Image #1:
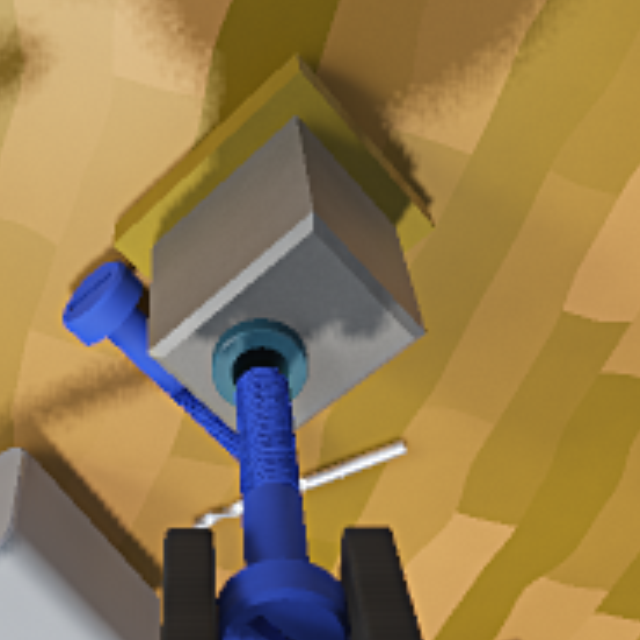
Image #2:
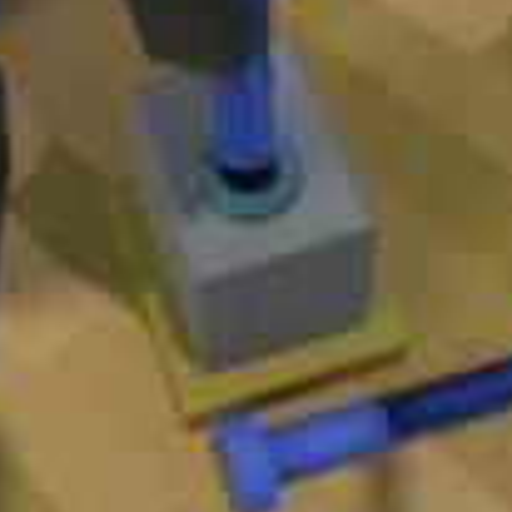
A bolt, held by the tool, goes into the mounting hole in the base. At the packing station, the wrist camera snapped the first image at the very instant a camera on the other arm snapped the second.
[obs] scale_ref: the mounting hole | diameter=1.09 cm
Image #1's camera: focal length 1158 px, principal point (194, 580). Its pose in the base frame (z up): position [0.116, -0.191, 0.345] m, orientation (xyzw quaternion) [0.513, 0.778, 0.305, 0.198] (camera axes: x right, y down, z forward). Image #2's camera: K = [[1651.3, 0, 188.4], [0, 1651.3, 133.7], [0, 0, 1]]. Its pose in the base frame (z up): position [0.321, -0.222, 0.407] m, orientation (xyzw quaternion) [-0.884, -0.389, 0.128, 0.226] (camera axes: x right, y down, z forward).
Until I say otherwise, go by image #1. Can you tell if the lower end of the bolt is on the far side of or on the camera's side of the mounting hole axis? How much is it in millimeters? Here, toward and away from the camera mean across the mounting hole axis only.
Camera's side, 1 mm
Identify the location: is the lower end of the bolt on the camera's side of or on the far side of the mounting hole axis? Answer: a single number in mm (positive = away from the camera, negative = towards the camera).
-1
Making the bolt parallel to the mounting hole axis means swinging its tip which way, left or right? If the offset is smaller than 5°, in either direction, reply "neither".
neither
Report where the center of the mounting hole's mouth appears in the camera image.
(260, 372)
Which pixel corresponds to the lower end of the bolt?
(262, 389)
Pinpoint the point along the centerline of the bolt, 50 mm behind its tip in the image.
(278, 578)
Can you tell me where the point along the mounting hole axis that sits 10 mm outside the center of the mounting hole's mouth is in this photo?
(262, 403)
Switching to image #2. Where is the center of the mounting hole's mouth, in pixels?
(249, 166)
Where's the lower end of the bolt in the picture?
(243, 144)
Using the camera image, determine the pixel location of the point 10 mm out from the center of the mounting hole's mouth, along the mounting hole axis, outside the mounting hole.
(248, 137)
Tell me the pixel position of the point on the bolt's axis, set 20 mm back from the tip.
(241, 81)
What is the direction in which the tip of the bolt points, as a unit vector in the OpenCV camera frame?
[0.05, 0.50, 0.87]
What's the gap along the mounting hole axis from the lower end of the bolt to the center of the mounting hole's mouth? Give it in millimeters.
7 mm
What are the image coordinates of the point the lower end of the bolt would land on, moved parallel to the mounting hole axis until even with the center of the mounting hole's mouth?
(244, 164)
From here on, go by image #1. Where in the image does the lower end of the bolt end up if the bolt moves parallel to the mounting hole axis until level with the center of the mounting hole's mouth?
(260, 368)
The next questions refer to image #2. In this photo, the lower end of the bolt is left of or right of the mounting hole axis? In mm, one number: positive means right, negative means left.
-1
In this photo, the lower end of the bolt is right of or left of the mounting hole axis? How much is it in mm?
Left, 1 mm
